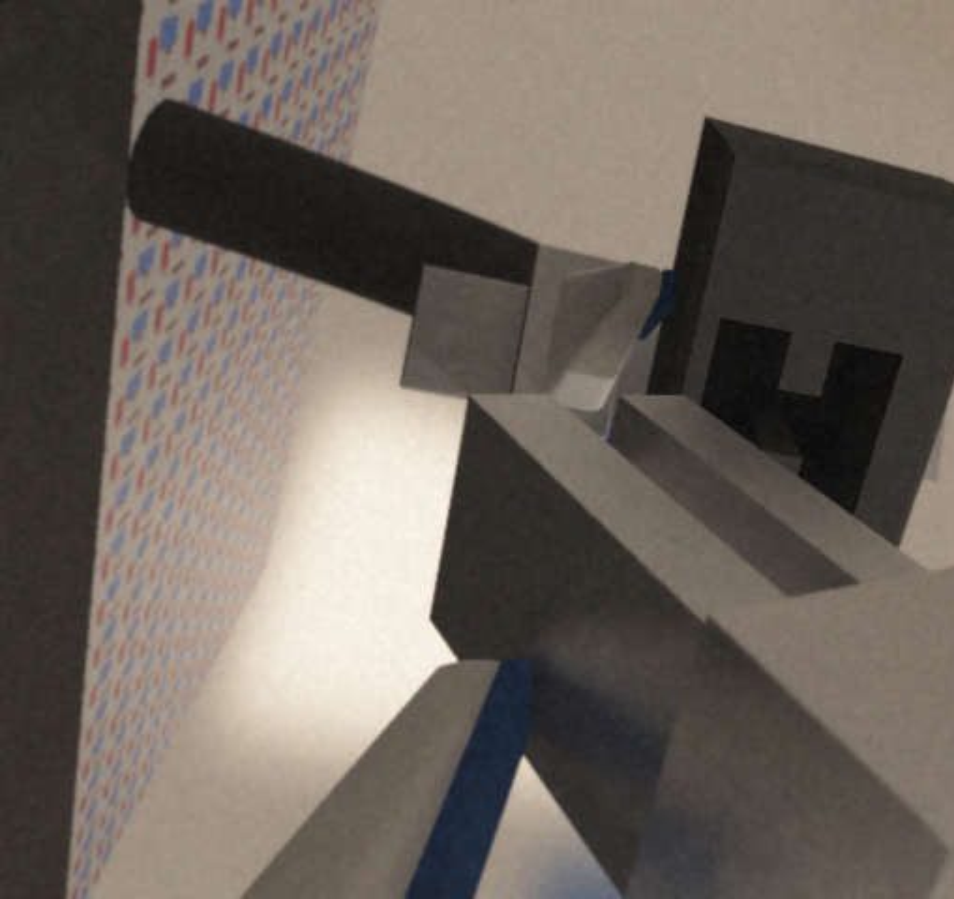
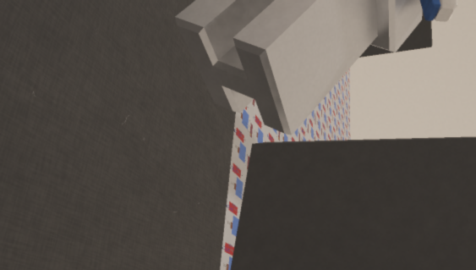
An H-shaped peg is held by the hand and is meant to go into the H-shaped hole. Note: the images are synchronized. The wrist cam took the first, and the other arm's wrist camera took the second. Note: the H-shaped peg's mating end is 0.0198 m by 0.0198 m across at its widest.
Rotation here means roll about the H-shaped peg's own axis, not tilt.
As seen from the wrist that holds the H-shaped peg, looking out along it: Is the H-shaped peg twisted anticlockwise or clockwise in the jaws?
clockwise

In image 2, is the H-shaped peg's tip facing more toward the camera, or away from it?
toward
